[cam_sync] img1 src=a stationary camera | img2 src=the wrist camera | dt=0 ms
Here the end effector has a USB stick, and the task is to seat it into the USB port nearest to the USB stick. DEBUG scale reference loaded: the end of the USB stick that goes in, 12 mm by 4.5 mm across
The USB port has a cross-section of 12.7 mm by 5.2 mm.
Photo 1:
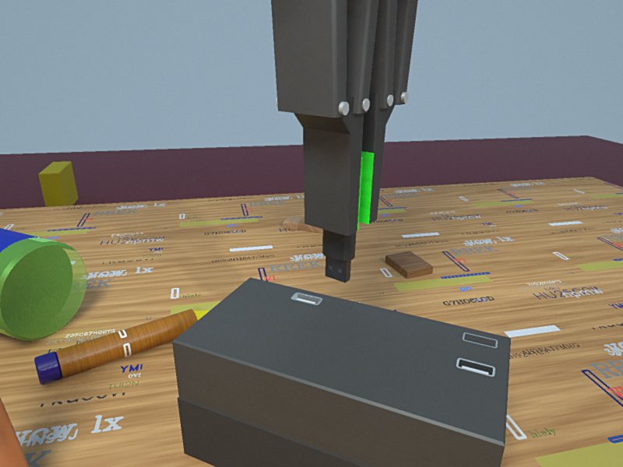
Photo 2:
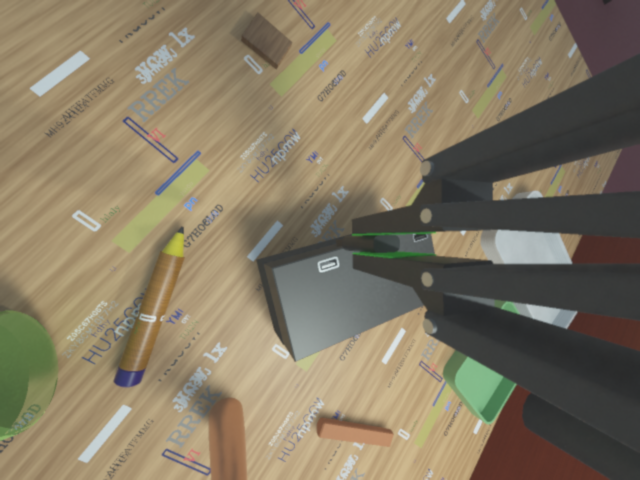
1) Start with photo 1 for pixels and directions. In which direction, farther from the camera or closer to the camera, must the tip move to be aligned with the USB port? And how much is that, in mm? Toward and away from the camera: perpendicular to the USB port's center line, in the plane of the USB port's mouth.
7.3 mm closer
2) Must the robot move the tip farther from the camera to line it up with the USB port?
no
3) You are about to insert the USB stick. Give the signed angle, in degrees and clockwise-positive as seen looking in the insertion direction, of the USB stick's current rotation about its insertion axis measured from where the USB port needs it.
+12.3°
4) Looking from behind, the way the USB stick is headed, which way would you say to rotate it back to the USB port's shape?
Counterclockwise.
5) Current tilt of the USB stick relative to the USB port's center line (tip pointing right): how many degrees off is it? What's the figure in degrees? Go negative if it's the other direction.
0.0
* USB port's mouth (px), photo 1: (306, 298)
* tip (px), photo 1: (337, 278)
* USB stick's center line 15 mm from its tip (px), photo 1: (338, 250)
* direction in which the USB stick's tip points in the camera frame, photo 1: [-0.01, 0.92, 0.38]
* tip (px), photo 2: (344, 242)
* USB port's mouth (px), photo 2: (328, 264)
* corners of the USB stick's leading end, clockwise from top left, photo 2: (335, 239), (352, 238), (352, 245), (336, 246)
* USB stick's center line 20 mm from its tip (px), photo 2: (360, 243)
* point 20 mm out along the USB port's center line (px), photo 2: (342, 267)
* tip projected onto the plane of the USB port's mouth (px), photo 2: (339, 242)
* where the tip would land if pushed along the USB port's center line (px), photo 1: (336, 292)
